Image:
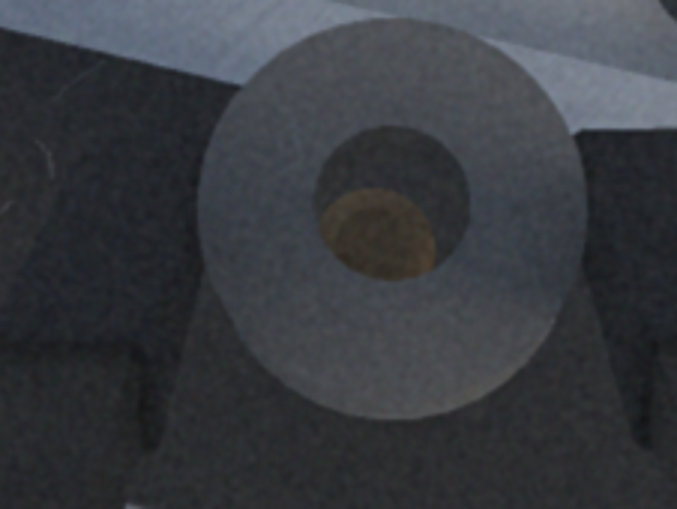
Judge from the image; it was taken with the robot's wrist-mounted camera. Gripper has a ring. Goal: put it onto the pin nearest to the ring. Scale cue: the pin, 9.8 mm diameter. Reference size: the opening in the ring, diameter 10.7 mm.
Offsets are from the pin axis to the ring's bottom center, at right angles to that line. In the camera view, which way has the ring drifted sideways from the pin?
To the right
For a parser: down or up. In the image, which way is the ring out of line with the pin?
down
